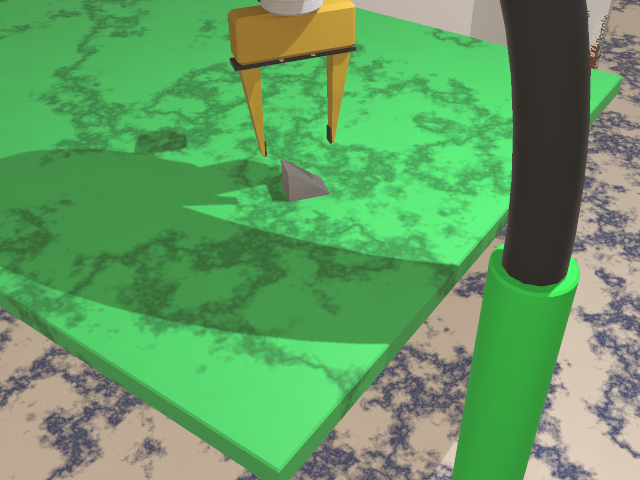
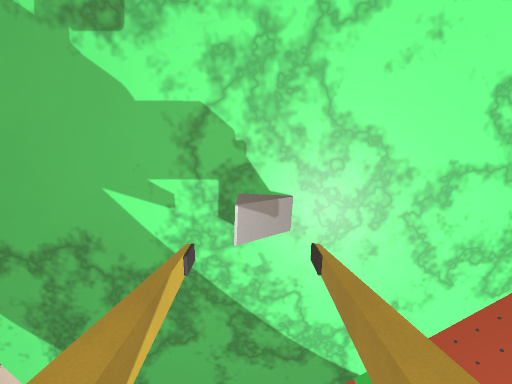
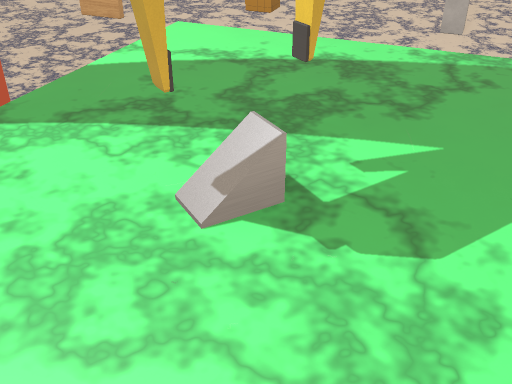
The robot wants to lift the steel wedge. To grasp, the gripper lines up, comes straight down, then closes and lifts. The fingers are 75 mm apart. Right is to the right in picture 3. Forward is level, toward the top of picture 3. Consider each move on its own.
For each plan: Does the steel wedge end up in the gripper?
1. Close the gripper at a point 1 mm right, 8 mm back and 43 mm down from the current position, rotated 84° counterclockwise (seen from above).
Yes
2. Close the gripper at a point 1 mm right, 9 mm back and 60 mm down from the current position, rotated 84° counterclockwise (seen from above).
Yes
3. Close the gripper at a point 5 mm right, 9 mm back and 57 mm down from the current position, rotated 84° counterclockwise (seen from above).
Yes
